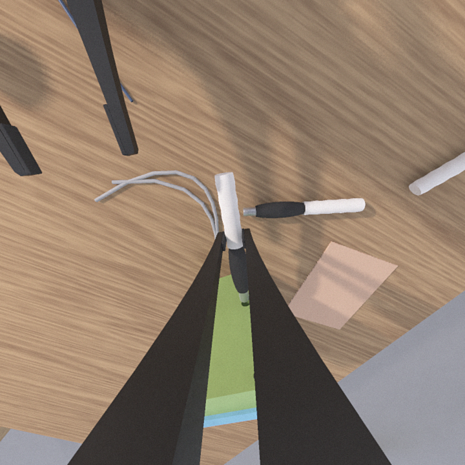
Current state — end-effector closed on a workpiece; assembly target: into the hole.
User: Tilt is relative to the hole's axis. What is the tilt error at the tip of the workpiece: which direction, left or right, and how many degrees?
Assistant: Left, 13°
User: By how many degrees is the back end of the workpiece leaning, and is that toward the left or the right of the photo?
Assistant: 13°, toward the right.
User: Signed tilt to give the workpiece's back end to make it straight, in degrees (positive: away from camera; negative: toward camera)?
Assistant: +5°
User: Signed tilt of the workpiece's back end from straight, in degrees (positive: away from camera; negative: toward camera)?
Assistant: -5°
